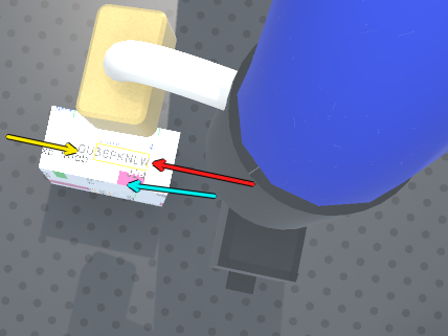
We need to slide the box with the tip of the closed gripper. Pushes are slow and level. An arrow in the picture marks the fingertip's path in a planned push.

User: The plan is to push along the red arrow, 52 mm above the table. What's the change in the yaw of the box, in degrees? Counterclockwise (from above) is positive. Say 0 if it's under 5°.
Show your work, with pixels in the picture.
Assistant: The push goes from (252, 184) to (154, 163).
In the picture, it goes mostly left.
The center of mass is at (111, 160). Projected to the push's height, it's at (110, 155).
The push's line passes through the center of mass.
Pushing left, through the center of mass, slides it with almost no turn.
Answer: 0
